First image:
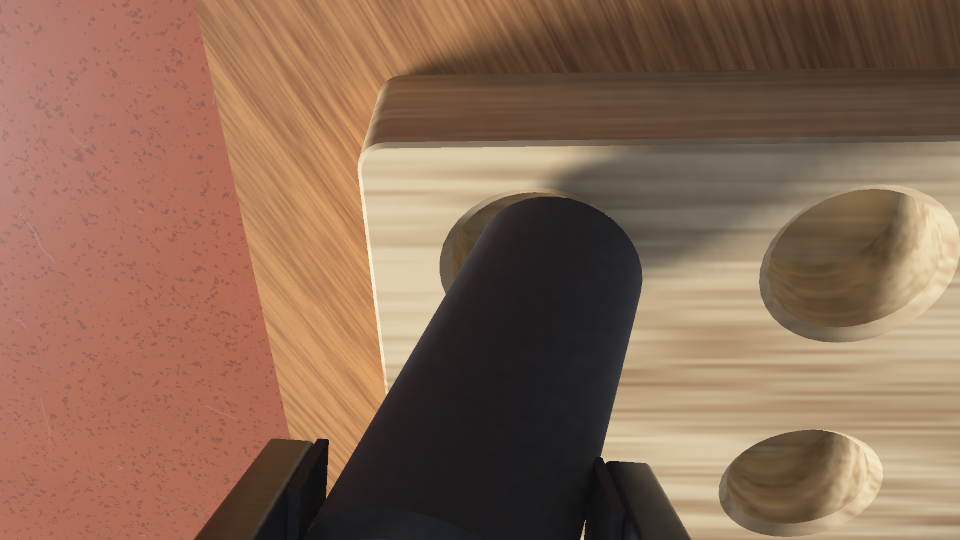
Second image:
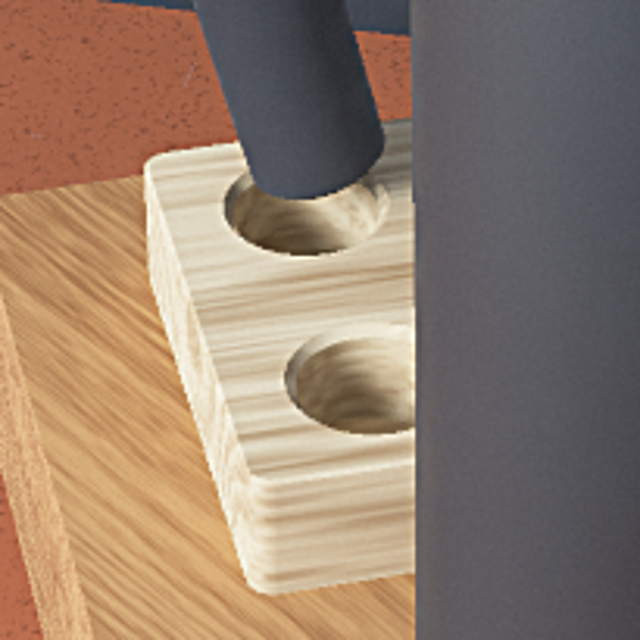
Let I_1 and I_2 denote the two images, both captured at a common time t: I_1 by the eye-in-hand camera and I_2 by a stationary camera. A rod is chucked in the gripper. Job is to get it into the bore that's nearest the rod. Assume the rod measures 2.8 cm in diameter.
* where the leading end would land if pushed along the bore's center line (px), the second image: (320, 187)
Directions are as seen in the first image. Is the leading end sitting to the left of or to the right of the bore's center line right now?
right
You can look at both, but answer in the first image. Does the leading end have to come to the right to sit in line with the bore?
no
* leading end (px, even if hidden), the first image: (559, 266)
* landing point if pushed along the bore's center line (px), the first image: (557, 246)
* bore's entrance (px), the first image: (534, 270)
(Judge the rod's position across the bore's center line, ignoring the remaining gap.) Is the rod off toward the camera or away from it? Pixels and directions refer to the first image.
toward
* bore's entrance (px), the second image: (306, 205)
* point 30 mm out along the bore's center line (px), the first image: (537, 387)
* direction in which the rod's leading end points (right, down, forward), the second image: [0.29, 0.66, 0.69]
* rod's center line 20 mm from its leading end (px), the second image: (294, 80)
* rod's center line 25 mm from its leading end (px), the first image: (523, 354)
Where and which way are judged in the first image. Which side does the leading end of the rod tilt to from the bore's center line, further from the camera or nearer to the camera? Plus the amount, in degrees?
5° further
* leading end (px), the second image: (320, 162)
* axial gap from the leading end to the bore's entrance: 6.0 mm
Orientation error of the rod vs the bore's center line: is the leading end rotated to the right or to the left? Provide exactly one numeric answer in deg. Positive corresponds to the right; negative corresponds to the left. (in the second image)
15
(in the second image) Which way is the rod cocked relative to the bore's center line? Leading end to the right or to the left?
right
